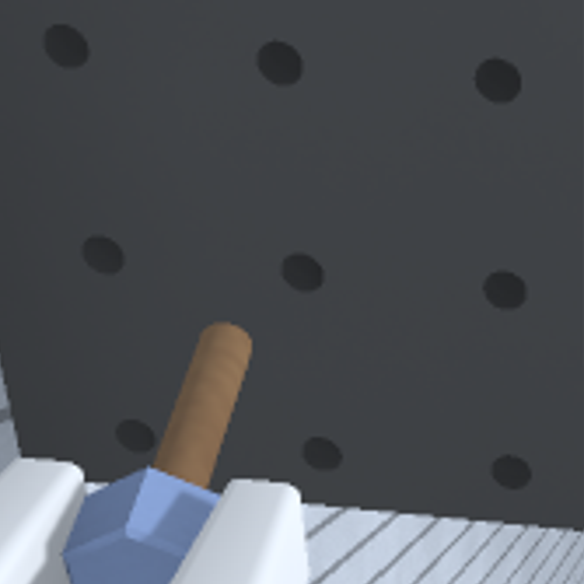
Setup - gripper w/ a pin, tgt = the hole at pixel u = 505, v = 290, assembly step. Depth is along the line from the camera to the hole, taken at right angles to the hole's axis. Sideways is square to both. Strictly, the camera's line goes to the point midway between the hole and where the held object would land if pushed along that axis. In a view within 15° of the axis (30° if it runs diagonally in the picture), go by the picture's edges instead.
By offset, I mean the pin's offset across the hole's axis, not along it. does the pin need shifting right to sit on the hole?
yes

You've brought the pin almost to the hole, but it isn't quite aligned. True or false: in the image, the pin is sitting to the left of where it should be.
True

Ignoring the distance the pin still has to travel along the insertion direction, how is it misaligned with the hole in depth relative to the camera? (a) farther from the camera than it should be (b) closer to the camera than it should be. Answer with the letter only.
b

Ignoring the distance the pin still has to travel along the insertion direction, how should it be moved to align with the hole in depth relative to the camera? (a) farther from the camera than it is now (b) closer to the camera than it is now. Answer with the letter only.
a

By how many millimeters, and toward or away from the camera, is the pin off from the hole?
1 mm toward the camera.

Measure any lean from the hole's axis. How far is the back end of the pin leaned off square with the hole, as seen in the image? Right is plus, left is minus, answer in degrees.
9°

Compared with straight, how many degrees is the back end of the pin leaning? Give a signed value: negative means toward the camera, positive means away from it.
+3°

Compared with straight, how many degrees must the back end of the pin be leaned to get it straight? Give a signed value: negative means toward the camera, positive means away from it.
-3°
